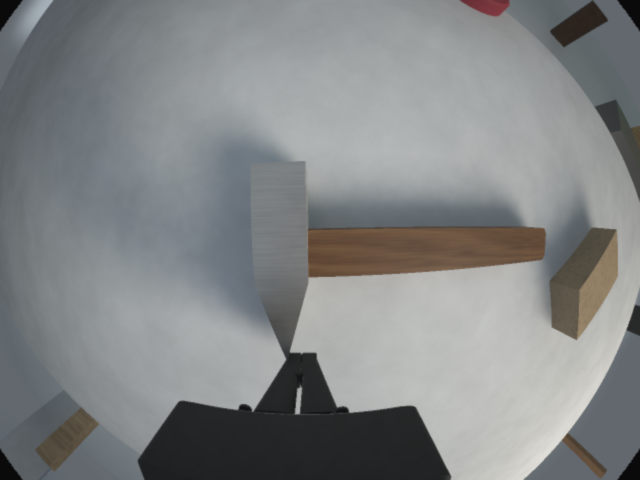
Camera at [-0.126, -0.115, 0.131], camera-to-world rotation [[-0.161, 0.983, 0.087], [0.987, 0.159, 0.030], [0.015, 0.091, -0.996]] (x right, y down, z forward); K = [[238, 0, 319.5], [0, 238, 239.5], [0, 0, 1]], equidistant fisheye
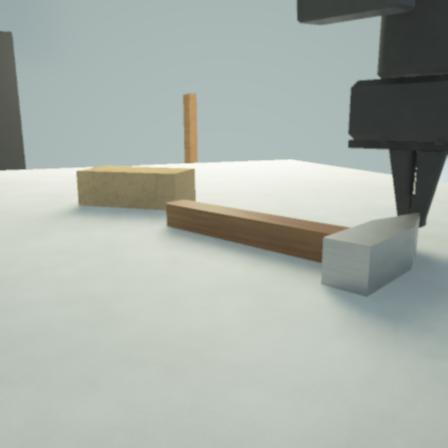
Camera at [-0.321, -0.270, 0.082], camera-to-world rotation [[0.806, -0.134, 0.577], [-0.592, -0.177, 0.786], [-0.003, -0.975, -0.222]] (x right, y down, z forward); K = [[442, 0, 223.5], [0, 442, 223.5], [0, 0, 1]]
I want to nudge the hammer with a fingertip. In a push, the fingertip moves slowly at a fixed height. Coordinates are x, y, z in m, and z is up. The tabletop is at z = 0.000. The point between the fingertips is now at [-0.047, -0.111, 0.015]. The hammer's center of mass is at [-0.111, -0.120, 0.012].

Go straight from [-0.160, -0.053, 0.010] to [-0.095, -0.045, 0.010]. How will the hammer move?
It slides, and turns clockwise by about 30° (seen from above).
